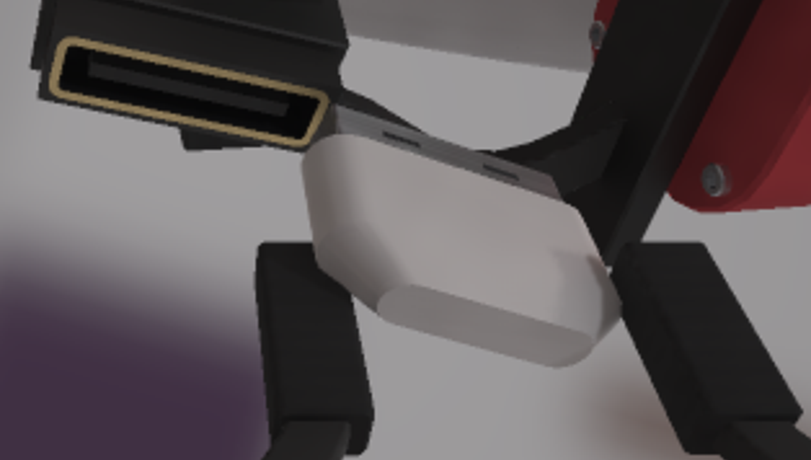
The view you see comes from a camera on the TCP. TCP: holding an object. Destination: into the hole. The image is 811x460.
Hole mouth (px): [189, 93]
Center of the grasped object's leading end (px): [432, 158]
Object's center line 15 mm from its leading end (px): [459, 242]
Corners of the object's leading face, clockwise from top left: [332, 101], [553, 175], [523, 210], [307, 141]
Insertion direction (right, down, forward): [-0.01, -0.64, 0.77]
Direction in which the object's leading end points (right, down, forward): [-0.01, -0.64, 0.77]
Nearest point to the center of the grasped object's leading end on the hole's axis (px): [190, 112]
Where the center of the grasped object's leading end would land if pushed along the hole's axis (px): [426, 139]

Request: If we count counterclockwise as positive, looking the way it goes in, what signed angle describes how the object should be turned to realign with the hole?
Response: 6.9°

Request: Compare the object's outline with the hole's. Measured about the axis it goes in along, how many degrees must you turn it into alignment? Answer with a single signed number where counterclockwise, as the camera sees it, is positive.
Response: +6.9 degrees

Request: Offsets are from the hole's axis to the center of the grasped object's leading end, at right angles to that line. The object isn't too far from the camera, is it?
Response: Yes, it is.

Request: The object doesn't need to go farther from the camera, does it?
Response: No, it doesn't.

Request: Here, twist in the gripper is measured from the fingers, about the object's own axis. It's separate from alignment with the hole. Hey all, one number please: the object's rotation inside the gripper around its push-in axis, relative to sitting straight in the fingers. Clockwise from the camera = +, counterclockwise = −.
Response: 21.4°

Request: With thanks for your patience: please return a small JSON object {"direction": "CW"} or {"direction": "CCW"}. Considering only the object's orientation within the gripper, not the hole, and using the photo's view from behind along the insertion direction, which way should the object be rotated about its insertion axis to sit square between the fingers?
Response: {"direction": "CCW"}

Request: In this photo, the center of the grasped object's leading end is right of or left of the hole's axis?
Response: Right
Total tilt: 0.0°
